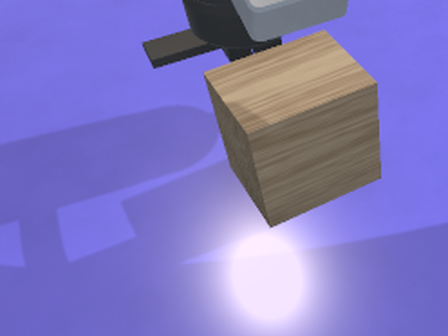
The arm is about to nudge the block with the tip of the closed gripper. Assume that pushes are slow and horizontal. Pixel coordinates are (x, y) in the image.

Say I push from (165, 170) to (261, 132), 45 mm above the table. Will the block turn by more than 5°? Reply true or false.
false

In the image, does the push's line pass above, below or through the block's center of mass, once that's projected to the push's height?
Through it

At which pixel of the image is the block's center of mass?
(297, 128)
